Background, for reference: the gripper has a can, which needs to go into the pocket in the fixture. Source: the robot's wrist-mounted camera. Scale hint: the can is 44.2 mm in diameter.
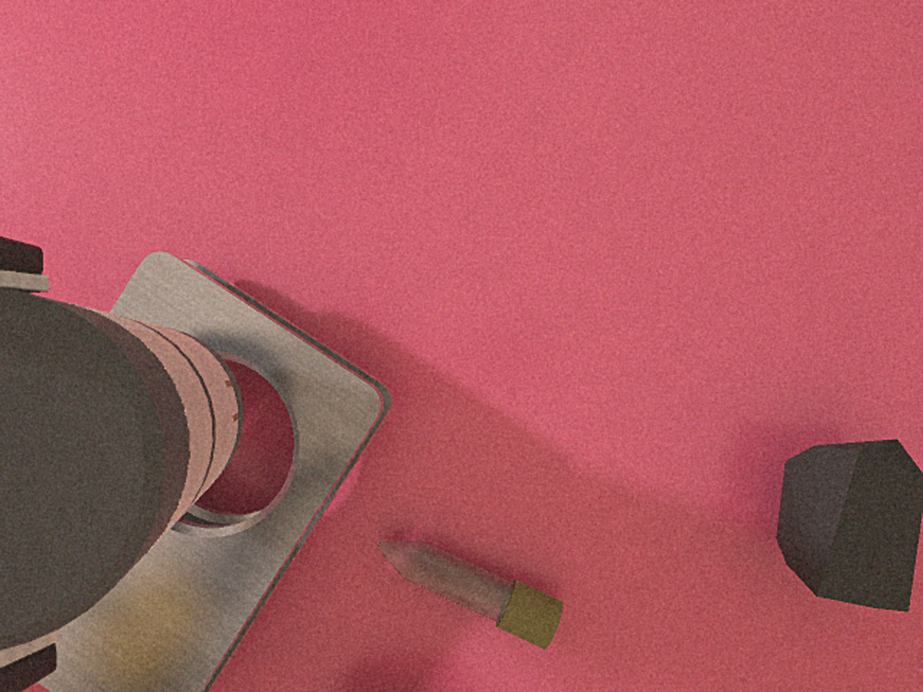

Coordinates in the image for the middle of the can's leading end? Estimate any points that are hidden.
(151, 416)

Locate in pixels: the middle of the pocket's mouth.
(207, 443)

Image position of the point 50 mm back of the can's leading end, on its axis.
(87, 435)

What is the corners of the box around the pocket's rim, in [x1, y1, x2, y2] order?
[124, 358, 291, 529]

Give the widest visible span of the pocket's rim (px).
172 px

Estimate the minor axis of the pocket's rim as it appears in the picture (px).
166 px

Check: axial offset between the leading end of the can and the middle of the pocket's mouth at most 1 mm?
no

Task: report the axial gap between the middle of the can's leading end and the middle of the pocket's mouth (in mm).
14.1 mm

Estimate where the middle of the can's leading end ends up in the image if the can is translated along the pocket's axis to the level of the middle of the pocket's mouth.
(177, 412)

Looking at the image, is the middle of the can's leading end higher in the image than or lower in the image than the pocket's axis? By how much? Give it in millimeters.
higher, 9.9 mm

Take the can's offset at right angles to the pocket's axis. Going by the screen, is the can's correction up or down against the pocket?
The correction is down on the screen.

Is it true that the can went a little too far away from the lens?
Yes

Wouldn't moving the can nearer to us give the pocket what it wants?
Yes

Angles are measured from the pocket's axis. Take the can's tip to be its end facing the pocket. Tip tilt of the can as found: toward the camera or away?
As found, the tip is tilted 14.3° away from the camera.
